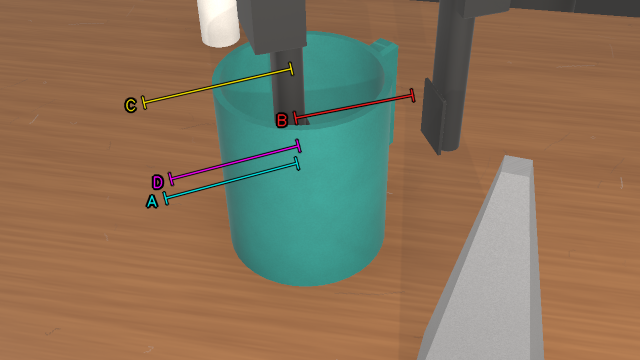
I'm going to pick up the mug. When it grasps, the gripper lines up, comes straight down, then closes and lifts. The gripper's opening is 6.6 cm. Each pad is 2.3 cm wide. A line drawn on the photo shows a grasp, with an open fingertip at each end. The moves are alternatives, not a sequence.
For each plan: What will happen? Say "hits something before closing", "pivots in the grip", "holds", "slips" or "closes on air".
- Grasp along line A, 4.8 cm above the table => holds
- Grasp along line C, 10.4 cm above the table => closes on air
